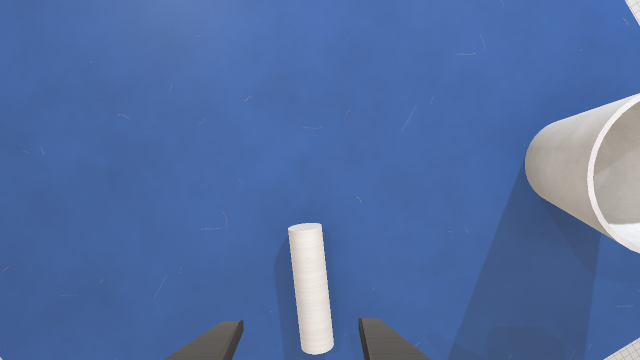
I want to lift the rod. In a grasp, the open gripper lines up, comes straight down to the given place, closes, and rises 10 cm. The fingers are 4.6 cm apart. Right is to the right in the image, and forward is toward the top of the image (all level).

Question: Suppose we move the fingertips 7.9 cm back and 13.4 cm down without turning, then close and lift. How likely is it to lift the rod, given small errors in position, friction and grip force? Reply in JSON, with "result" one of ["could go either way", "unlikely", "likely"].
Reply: {"result": "could go either way"}

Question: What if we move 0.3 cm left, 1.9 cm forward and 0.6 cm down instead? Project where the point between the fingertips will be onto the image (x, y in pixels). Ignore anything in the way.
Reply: (293, 273)

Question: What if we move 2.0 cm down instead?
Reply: (303, 303)
